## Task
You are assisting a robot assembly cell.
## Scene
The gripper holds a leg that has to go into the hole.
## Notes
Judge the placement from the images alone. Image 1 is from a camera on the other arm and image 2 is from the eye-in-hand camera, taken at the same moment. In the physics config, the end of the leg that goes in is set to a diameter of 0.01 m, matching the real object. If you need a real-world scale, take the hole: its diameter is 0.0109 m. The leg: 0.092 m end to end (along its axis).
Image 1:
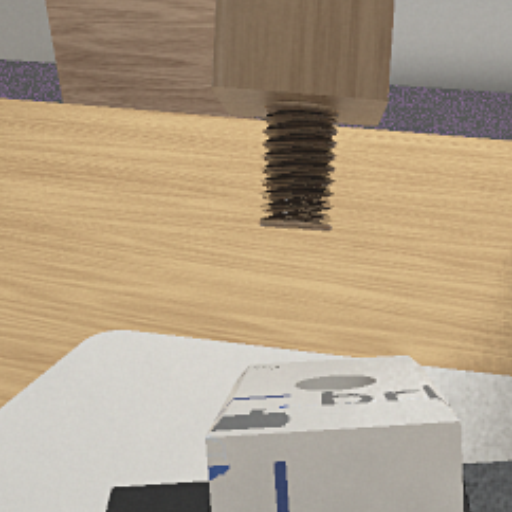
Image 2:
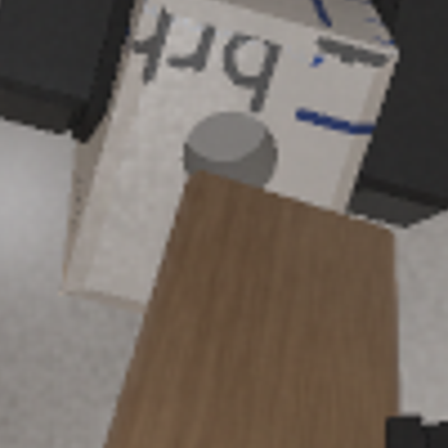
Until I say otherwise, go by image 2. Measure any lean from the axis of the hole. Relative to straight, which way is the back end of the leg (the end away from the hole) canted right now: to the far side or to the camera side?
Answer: Camera side

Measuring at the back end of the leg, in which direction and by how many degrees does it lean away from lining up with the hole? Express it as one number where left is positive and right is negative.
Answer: +7°

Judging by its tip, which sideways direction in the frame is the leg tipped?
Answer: Right

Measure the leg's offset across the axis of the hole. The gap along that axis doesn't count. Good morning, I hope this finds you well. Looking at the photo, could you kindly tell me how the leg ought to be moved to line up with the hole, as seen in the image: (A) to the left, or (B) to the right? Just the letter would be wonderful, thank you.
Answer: A

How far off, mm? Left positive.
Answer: -2.8 mm

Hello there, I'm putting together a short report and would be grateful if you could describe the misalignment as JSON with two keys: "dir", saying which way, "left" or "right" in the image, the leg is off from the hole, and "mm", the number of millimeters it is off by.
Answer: {"dir": "right", "mm": 2.8}

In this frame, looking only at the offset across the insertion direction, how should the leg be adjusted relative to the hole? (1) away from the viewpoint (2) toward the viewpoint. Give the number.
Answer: 2

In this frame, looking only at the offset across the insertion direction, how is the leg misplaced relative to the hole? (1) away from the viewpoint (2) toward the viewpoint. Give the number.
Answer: 1

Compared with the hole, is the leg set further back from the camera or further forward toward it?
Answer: Further back
